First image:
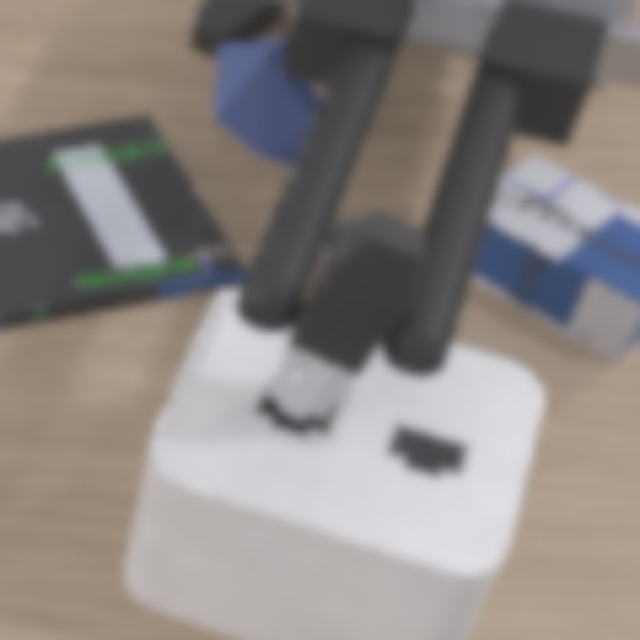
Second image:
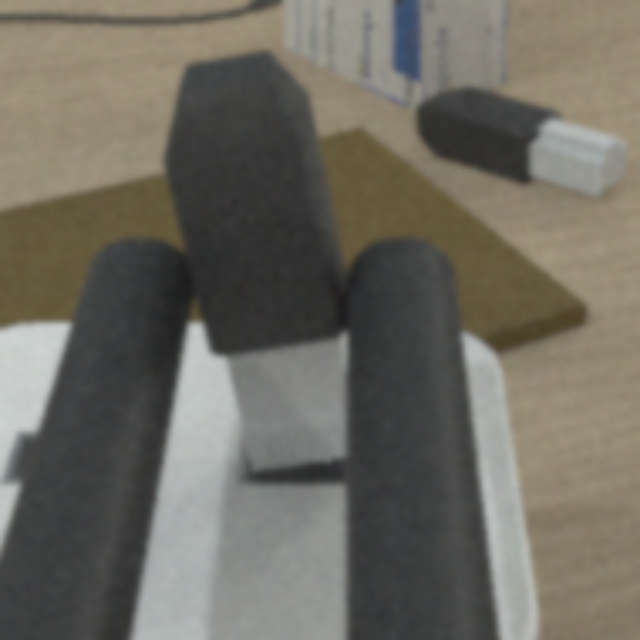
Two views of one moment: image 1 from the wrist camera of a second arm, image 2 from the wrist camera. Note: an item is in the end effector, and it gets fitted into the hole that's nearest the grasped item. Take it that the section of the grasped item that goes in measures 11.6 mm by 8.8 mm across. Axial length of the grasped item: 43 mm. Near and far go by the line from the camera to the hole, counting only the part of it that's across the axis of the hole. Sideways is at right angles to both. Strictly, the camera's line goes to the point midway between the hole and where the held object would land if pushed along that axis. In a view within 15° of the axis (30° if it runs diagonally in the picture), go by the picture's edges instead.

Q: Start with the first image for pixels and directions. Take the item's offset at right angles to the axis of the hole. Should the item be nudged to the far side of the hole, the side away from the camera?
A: No
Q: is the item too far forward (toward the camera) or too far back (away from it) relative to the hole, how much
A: too far back, 1 mm
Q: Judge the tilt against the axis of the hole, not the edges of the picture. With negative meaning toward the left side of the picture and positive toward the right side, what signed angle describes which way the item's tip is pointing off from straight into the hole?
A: -11°
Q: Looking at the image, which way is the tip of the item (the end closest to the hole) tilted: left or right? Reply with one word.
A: left
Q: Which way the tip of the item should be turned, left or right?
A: It should be turned to the right.
